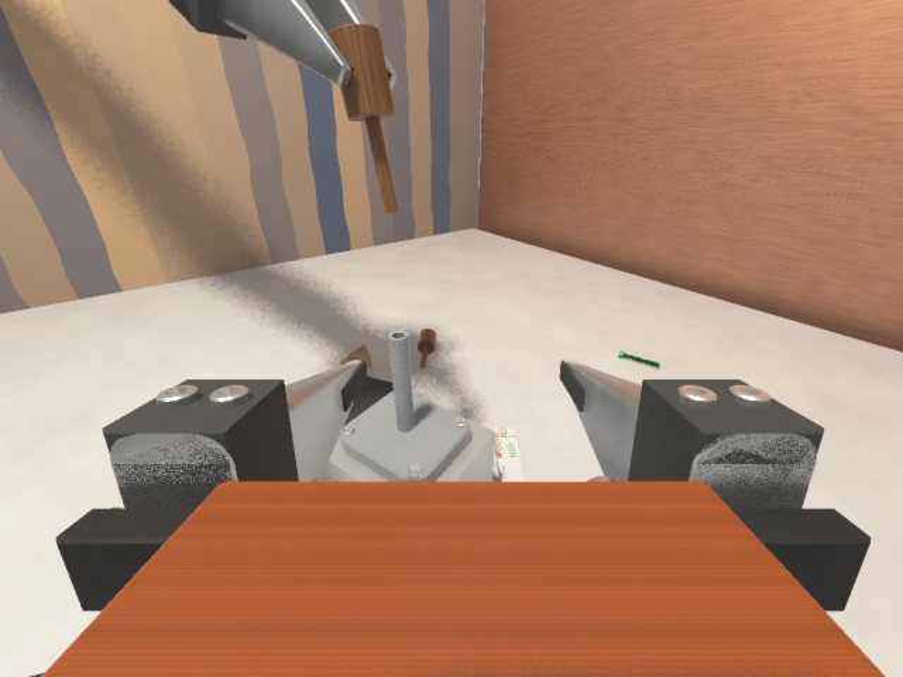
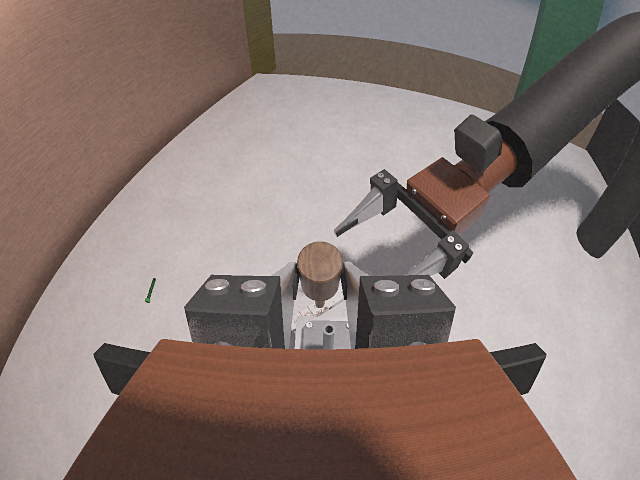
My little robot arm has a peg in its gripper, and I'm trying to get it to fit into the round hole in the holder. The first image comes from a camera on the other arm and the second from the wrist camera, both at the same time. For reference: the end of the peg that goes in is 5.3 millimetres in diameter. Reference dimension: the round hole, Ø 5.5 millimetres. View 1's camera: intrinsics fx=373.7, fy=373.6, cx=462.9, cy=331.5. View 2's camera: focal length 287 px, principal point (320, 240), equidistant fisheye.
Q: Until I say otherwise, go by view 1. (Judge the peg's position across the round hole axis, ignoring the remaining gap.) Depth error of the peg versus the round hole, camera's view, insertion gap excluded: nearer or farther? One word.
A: farther

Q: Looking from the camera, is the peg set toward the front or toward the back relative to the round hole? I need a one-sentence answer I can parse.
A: It is set toward the back.

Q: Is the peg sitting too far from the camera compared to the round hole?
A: Yes

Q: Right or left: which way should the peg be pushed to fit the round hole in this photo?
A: It should be pushed to the left.

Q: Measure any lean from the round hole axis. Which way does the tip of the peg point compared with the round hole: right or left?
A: Right

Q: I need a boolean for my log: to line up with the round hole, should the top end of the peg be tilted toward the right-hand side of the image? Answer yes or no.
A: yes

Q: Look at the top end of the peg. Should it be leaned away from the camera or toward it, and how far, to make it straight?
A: Toward the camera, 6 degrees
